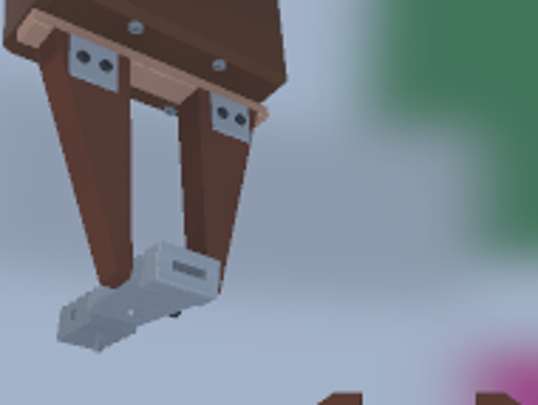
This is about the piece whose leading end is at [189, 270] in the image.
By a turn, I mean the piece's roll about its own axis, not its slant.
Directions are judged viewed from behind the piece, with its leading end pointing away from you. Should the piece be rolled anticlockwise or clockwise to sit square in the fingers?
clockwise

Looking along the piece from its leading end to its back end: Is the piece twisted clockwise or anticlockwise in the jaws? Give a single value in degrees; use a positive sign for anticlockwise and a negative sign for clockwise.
-4.4
